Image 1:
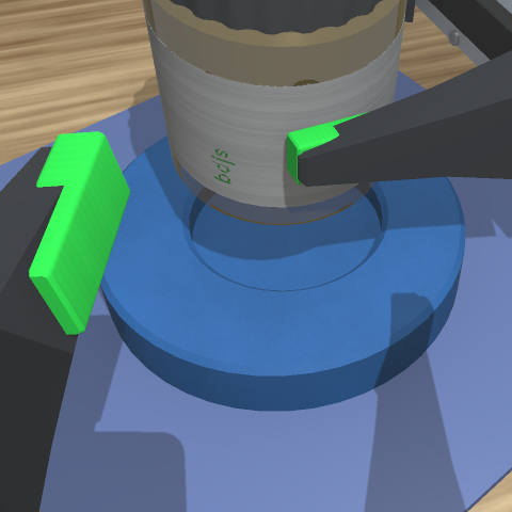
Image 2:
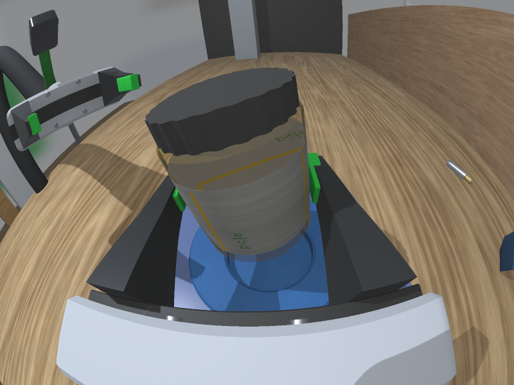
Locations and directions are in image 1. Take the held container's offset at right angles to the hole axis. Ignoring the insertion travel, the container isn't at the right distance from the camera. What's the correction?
Move it farther from the camera.
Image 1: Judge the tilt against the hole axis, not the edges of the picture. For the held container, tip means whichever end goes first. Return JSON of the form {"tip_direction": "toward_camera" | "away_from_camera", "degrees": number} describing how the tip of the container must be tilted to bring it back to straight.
{"tip_direction": "toward_camera", "degrees": 6}
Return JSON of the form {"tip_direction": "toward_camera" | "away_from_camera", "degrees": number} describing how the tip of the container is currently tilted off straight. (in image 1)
{"tip_direction": "away_from_camera", "degrees": 6}
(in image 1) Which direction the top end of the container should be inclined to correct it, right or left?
It should be inclined to the left.
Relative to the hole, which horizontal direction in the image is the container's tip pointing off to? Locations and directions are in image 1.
Left
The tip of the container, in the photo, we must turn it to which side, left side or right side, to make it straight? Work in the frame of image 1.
right
